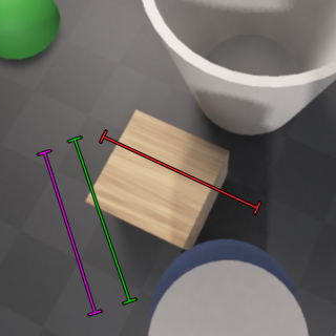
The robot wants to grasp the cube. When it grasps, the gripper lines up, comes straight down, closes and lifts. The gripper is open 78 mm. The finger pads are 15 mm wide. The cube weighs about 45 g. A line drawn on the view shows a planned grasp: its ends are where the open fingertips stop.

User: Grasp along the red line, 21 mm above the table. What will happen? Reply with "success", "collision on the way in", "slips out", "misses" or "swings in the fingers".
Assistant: success
